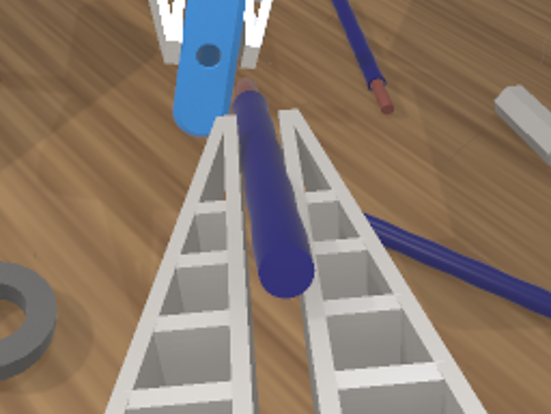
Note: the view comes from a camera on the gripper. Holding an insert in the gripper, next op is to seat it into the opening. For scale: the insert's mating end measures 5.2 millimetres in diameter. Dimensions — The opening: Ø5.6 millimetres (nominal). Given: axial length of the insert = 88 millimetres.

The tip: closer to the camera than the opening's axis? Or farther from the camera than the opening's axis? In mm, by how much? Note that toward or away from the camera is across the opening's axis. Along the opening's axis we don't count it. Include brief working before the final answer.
Tip at (245, 88), opening at (208, 56)
Gap along the axis ≈ 0.7 mm
Pushed straight in, it lands at (245, 87)
Its miss has a component of 29.7 px farther from the camera
Scale that way ≈ 4.06 px/mm
Offset = 29.7 / 4.06 = 7.3 mm
=> 7.3 mm farther
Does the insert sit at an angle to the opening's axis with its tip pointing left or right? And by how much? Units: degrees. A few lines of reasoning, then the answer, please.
Tip at (245, 88)
50 mm back along its center line: (262, 164)
If it were straight, that would be at (248, 203)
The difference has a component of 12.5 px right
At about 5.86 px/mm, that's 12.5 / 5.86 = 2.1 mm
Its rear end leans asin(2.1 / 50) = 2° that way, so its tip points left
=> 2 degrees left
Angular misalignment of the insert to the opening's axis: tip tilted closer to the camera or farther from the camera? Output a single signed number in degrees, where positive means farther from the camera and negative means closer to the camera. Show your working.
If it were straight, the insert would be seen about 23° from end-on
It's seen about 15° from end-on
Its rear end leans 23 - 15 = 8° closer to the camera, so its tip points farther from the camera
=> +8
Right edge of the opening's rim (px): (221, 56)
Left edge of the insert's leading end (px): (234, 88)
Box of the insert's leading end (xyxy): [234, 77, 257, 99]
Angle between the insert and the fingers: 23 degrees
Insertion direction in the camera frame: [0.00, -0.31, 0.95]
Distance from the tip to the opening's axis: 11.4 mm
